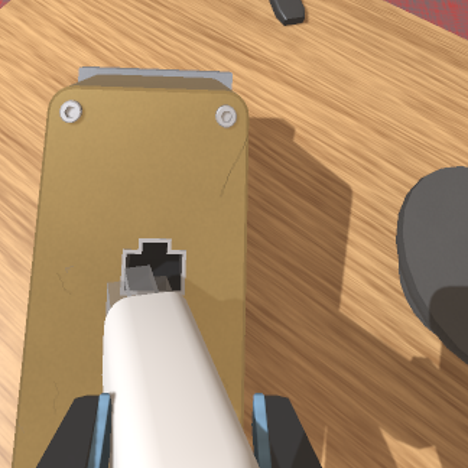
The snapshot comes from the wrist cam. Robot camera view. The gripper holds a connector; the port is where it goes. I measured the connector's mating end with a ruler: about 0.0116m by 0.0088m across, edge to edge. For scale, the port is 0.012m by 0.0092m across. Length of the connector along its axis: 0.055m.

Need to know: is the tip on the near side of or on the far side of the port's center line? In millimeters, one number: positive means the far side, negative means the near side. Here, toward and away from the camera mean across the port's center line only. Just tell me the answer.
1.5

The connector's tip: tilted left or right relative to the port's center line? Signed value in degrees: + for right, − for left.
-11

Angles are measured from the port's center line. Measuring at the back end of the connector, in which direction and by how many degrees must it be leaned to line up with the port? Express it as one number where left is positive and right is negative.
+11°

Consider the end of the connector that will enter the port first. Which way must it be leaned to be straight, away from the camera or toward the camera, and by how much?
Toward the camera, 2°

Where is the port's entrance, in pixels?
(153, 272)

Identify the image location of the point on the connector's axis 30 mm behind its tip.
(162, 406)

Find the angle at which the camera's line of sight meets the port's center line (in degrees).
23°

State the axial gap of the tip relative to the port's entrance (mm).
7.4 mm

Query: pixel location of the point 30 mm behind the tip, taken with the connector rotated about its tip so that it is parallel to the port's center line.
(120, 415)

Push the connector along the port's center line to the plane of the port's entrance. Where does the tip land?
(138, 279)

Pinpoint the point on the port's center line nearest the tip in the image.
(152, 289)
